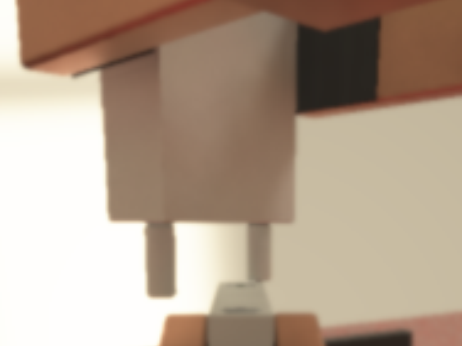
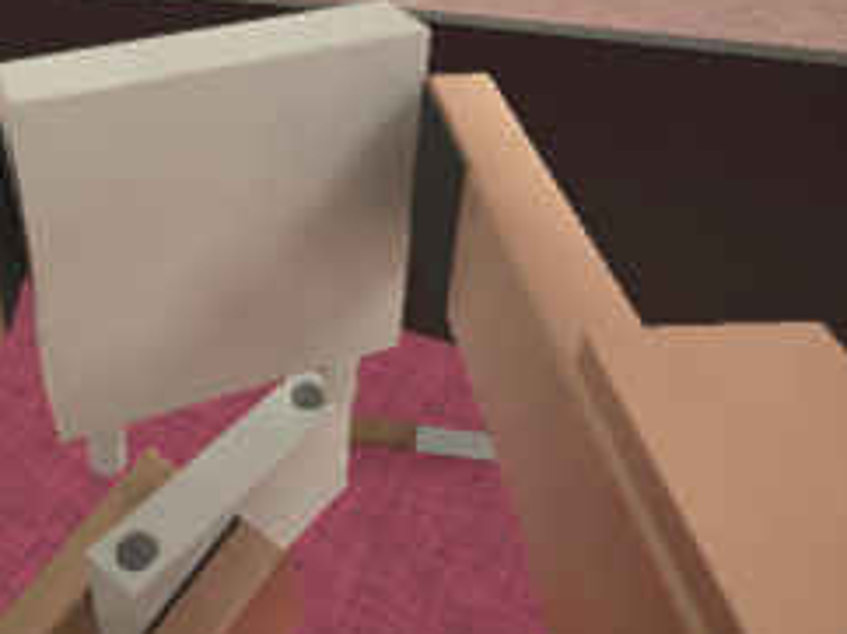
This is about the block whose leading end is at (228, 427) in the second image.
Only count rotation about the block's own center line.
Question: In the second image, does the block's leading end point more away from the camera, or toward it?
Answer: away

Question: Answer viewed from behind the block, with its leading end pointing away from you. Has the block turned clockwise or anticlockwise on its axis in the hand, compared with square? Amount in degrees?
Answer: anticlockwise, 20 degrees

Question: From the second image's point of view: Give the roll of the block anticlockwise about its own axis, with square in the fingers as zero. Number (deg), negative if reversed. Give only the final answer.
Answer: 20

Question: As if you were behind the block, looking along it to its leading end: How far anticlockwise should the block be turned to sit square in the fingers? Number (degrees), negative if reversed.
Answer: -20

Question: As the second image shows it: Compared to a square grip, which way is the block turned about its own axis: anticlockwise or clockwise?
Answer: anticlockwise
